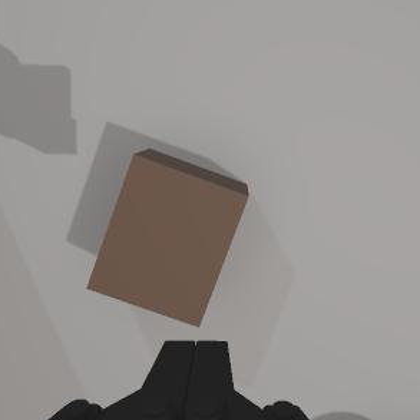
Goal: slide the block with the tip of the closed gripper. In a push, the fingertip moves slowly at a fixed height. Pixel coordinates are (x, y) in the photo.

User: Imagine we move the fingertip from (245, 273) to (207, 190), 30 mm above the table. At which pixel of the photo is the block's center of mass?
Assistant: (172, 232)

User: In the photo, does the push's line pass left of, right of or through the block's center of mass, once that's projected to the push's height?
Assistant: Right of it

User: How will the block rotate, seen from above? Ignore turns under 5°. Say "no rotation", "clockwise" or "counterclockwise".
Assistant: counterclockwise
